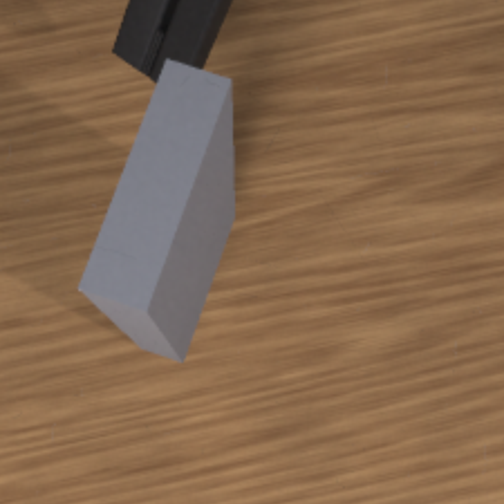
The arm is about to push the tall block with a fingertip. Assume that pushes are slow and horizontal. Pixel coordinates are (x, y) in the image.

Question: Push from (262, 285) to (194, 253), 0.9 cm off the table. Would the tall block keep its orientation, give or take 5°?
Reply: No

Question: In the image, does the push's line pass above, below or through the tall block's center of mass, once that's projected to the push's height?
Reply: Above it

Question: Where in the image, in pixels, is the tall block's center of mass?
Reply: (176, 243)

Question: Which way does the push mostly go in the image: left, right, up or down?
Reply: left
